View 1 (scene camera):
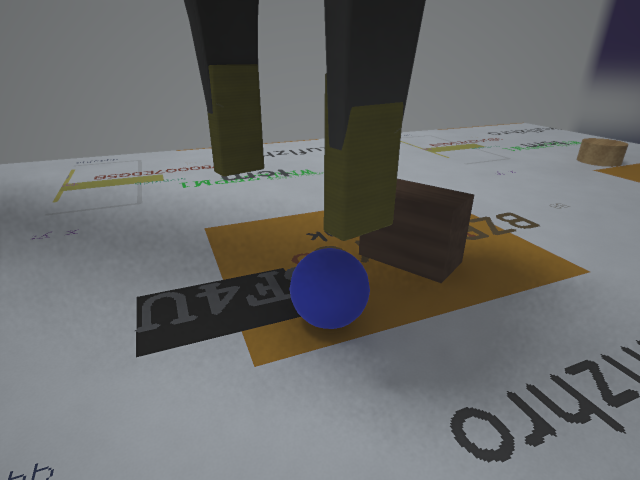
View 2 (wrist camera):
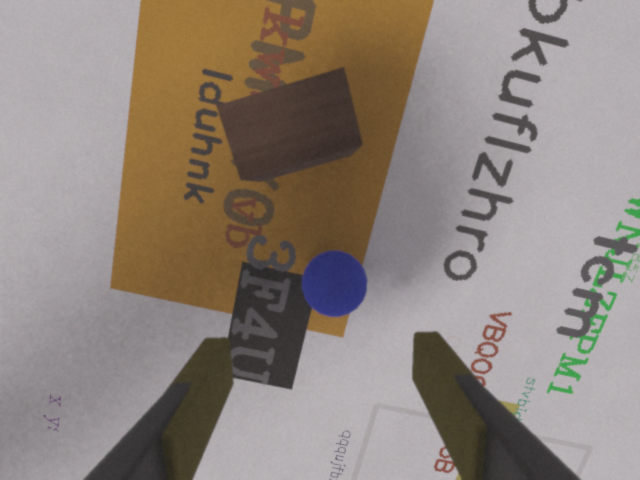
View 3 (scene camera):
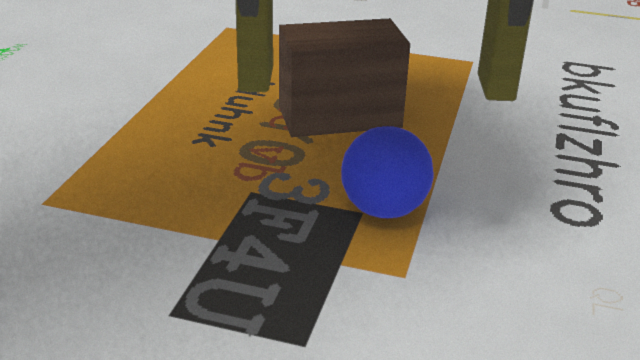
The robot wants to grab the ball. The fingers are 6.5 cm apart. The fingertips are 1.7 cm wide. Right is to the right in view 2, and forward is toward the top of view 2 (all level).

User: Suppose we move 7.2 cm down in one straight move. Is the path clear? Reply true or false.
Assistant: false

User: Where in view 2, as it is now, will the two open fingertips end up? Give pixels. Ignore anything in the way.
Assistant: (267, 290) and (373, 287)

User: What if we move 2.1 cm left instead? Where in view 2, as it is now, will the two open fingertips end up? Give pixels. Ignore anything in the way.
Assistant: (174, 361) and (354, 356)

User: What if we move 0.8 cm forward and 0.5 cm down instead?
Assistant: (235, 332) and (408, 327)

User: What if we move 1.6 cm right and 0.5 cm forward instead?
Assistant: (277, 348) and (458, 342)

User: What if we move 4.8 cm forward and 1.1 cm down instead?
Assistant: (232, 226) and (408, 221)

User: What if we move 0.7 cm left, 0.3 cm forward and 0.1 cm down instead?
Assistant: (213, 353) and (393, 348)

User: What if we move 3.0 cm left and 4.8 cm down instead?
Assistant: (201, 306) and (324, 303)

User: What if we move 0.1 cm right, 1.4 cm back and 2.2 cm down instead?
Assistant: (249, 361) and (395, 357)

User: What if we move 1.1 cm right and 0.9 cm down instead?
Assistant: (268, 347) and (433, 342)
